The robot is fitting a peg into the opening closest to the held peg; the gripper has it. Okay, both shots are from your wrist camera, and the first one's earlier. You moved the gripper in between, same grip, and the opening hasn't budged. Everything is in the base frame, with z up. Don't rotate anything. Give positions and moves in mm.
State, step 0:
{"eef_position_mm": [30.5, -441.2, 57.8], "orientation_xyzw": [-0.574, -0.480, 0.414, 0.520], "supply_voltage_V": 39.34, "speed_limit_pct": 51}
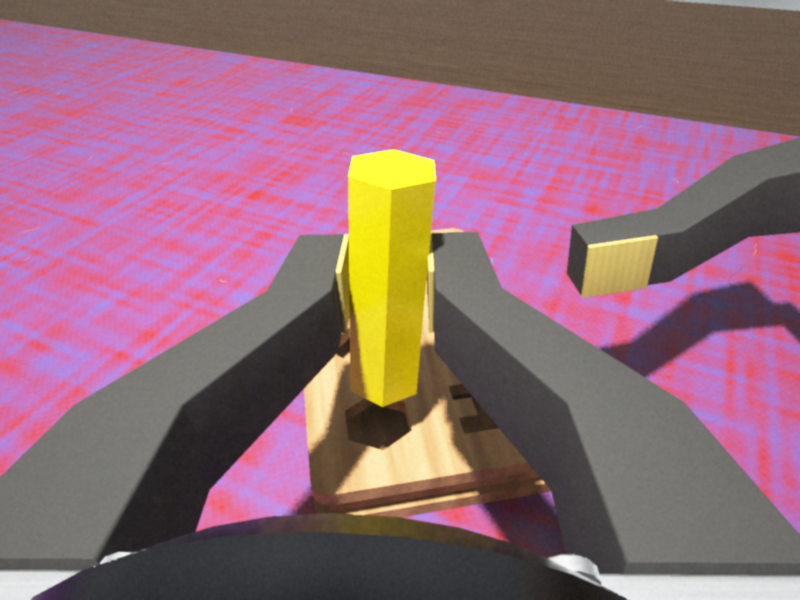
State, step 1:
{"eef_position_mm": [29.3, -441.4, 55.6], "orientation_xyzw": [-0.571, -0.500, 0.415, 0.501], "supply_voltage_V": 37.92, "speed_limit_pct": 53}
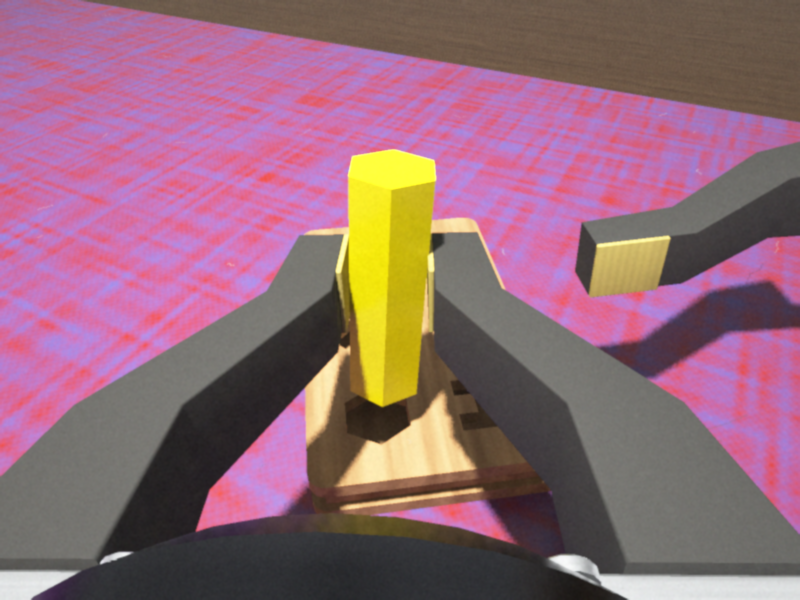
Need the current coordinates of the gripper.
[29.3, -441.4, 55.6]
